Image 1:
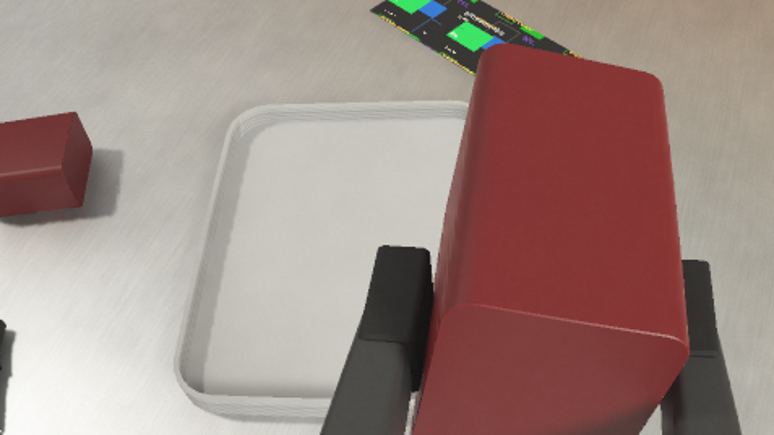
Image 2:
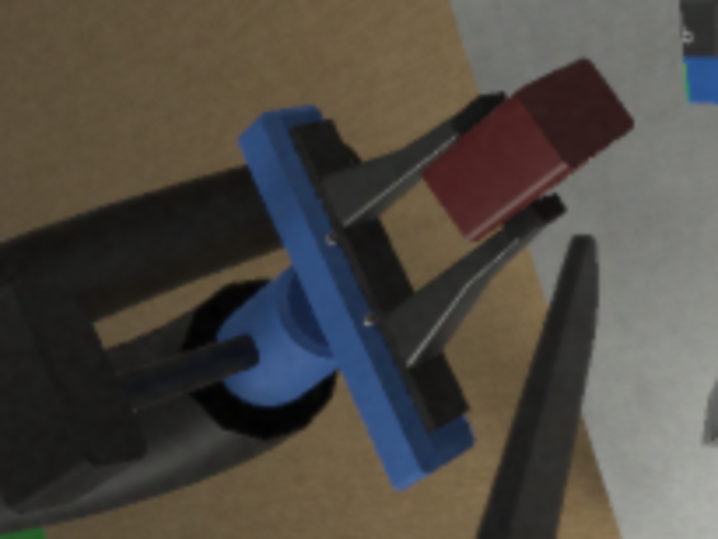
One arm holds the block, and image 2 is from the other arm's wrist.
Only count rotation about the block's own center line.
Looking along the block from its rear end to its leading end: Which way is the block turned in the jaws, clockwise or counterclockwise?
Clockwise

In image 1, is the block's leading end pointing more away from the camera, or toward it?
Away

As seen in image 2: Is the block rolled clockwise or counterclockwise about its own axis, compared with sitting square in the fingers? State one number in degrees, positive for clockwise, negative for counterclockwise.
-11
